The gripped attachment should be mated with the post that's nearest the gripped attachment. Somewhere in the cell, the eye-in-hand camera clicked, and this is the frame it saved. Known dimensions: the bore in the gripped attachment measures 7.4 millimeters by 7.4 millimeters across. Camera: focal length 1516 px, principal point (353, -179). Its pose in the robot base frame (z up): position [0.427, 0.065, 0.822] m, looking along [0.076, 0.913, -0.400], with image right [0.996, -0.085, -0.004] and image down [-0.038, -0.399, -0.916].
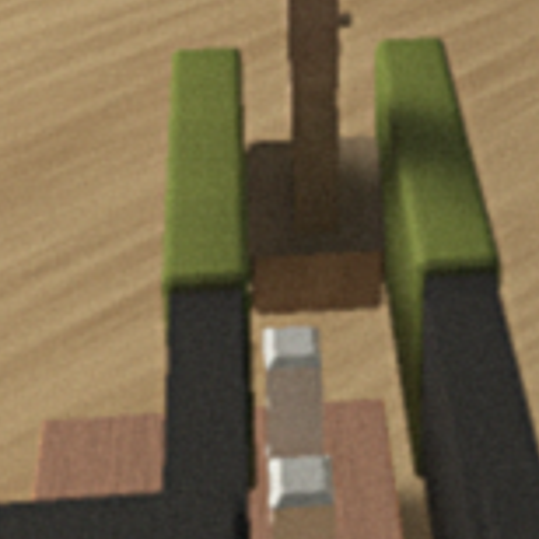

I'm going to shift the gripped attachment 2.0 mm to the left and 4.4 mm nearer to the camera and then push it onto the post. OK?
Not yet. Swing the gripped attachment's back end 20° further from the camera, pivoting on its leading end. Then make that move, and slide it straight on.
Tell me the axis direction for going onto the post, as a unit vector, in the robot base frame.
[0.00, 0.00, -1.00]
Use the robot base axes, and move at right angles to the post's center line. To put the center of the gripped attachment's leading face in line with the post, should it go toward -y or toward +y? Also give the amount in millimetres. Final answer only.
-y, 4.3 mm
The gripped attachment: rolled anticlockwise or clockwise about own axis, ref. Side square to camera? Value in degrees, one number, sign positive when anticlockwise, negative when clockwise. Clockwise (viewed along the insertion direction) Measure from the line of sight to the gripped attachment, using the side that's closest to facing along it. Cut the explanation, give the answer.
2
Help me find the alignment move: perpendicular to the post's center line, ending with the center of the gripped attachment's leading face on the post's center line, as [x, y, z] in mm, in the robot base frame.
[-2.2, -4.3, 0.0]
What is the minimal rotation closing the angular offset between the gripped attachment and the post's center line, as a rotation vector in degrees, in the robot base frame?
[-20, 1, 0]
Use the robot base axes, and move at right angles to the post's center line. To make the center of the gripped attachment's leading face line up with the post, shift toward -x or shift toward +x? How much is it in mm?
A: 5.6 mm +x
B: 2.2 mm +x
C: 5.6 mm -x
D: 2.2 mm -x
D
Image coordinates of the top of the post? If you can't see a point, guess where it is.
(301, 474)
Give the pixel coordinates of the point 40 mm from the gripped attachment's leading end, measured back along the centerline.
(311, 19)
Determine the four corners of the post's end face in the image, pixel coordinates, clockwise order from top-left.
(279, 459), (321, 456), (324, 490), (281, 493)
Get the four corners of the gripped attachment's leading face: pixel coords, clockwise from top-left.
(250, 203), (373, 196), (384, 310), (253, 318)
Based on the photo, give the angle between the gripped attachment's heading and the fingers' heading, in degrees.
70°
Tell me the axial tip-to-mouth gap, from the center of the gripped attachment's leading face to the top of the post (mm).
26.8 mm
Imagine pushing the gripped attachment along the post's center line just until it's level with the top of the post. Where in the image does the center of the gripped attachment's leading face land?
(318, 443)
